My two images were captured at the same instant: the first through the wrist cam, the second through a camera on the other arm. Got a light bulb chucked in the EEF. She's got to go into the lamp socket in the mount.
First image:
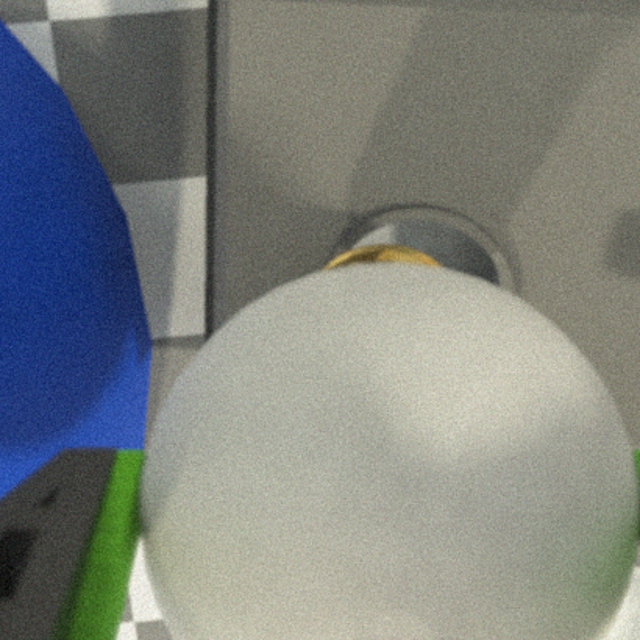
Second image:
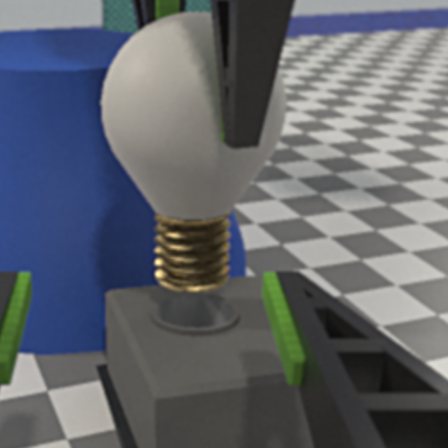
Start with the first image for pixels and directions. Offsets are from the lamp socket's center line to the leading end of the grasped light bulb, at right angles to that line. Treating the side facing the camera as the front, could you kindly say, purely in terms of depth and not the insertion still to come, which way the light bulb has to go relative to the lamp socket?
Toward the back
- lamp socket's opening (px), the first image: [417, 301]
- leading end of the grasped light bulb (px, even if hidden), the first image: [383, 319]
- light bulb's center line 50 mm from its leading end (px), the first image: [391, 581]
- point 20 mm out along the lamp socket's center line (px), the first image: [423, 382]
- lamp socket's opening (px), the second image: [194, 310]
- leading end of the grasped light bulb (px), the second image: [192, 279]
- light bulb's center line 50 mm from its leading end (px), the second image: [193, 55]
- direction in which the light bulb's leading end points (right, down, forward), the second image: [0.02, 0.95, 0.32]
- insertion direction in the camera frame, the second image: [0.02, 0.95, 0.32]
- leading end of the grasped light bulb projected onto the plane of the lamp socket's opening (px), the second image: [192, 304]
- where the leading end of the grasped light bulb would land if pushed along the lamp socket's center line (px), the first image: [382, 297]
